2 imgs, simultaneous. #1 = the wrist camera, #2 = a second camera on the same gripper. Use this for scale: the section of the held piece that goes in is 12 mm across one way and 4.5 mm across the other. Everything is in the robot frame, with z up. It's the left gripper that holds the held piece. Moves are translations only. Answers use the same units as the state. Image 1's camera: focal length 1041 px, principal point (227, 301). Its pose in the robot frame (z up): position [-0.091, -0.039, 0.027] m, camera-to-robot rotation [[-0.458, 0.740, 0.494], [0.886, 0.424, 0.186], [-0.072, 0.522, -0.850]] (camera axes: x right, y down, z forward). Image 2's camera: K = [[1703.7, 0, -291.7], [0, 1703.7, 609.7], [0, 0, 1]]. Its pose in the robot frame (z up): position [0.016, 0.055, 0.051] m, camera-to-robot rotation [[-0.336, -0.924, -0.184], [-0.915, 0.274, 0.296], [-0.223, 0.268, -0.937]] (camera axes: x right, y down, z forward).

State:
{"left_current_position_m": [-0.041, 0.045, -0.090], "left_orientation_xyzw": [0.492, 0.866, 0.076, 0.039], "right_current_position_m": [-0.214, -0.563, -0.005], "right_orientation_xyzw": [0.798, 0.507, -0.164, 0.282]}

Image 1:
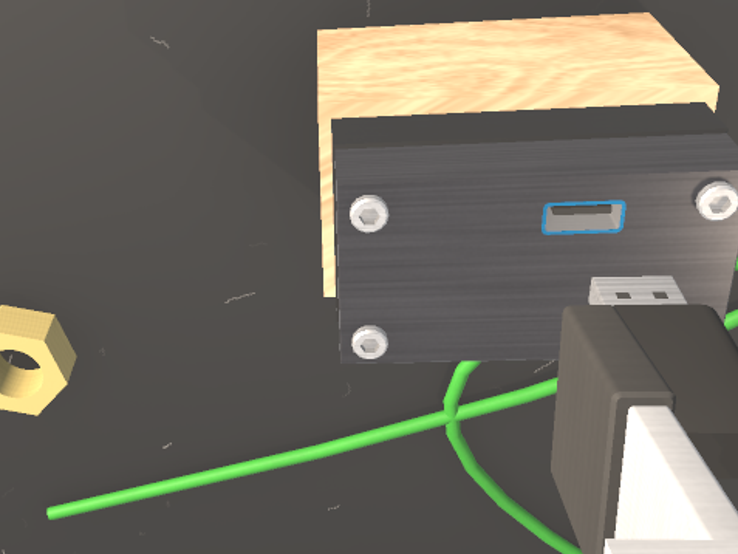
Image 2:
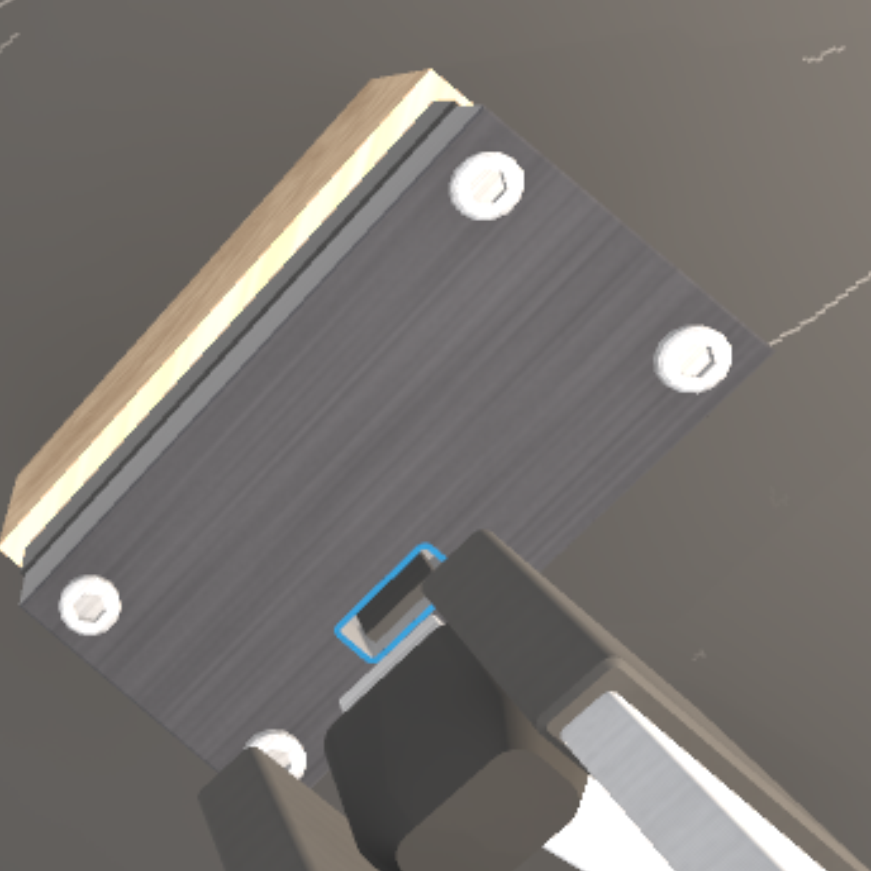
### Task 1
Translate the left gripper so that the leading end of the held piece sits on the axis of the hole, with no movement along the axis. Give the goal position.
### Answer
[-0.041, 0.042, -0.090]
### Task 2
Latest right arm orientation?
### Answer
[0.798, 0.507, -0.164, 0.282]
